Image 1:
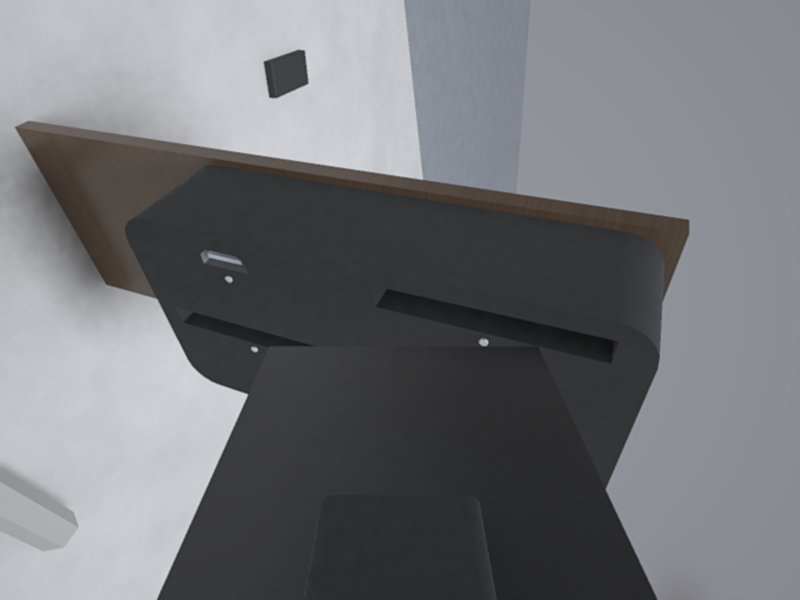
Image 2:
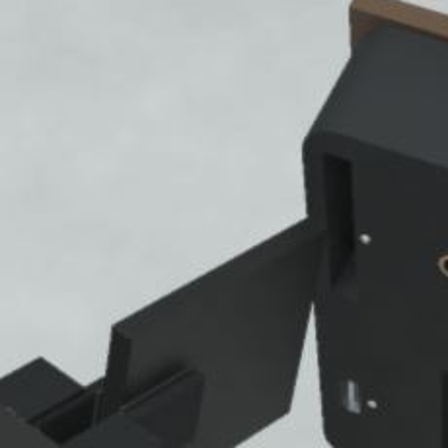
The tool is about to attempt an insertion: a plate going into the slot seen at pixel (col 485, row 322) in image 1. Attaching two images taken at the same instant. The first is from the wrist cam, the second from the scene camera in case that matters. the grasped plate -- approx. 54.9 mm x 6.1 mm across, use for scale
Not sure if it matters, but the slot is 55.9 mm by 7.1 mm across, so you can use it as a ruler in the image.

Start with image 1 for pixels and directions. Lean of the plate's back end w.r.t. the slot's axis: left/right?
Right
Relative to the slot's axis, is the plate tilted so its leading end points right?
No
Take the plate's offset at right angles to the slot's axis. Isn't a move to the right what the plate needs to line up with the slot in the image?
Yes
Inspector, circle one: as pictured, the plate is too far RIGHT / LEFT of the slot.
Left
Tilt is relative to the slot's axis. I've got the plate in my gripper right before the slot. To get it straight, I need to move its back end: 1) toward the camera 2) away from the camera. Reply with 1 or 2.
2
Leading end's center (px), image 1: (403, 358)
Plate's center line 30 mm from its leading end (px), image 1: (405, 463)
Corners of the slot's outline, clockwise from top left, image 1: (372, 285), (619, 341), (611, 363), (375, 306)
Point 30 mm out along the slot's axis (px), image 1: (443, 428)
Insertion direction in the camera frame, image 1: [0.38, -0.64, 0.67]
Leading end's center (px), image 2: (299, 316)
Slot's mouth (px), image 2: (340, 230)
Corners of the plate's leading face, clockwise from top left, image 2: (308, 215), (329, 228), (290, 412), (271, 399)
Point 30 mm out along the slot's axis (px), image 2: (287, 328)
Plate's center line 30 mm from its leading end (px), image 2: (215, 367)
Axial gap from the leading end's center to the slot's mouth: 1.87 cm
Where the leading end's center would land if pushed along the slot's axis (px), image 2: (331, 257)
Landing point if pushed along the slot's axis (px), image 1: (433, 301)
